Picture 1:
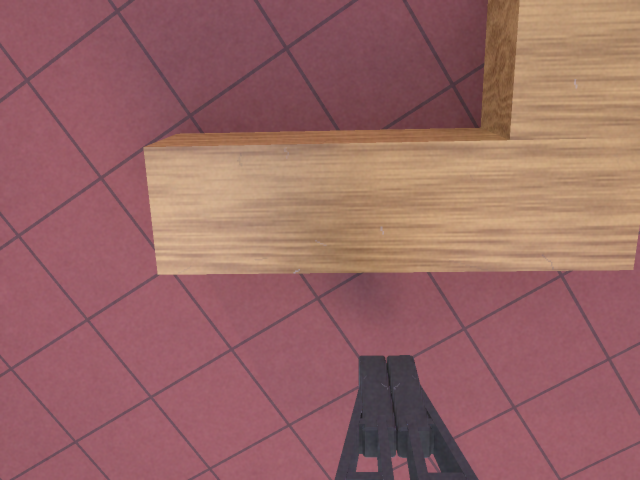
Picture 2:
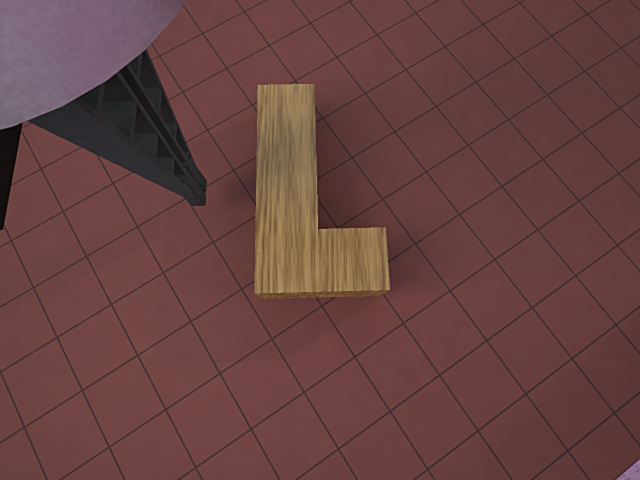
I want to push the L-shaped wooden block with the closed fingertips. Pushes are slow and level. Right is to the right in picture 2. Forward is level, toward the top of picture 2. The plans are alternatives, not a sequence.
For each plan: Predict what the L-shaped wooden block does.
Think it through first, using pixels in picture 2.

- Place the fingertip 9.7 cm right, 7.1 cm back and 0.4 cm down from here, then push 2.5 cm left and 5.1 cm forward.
Center of mass: (302, 207)
Path: (407, 345) to (349, 234)
Looking along the push, its line passes 1.4 cm right of the center of mass.
Pushing on the right turns it counterclockwise.
Answer: It slides, and turns counterclockwise by about 15° (seen from above).

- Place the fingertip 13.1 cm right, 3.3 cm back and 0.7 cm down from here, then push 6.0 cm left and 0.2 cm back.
Center of mass: (302, 207)
Path: (473, 263) to (346, 266)
Looking along the push, its line passes 2.8 cm left of the center of mass.
Pushing on the left turns it clockwise.
Answer: It slides, and turns clockwise by about 10° (seen from above).

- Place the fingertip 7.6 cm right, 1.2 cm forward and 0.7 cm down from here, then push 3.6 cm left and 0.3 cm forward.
Center of mass: (302, 207)
Path: (355, 175) to (284, 170)
Looking along the push, its line passes 2.1 cm right of the center of mass.
Pushing on the right turns it counterclockwise.
Answer: It slides, and turns counterclockwise by about 20° (seen from above).
